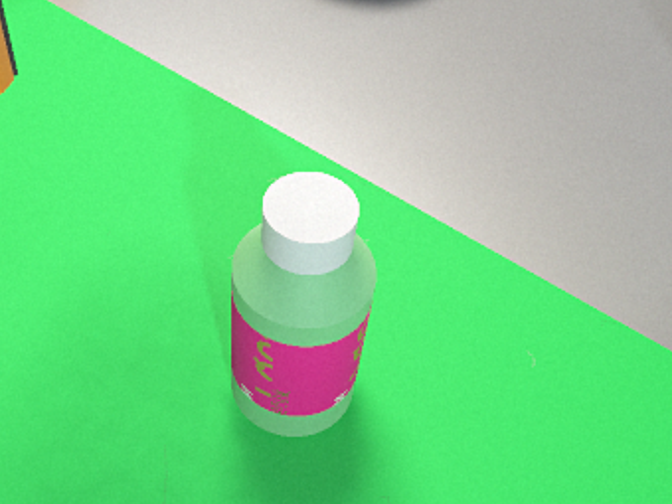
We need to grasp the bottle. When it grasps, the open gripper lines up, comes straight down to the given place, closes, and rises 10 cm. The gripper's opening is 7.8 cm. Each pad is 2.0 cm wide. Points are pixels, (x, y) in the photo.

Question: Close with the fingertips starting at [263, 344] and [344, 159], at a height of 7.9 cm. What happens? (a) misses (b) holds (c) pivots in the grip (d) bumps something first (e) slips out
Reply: b
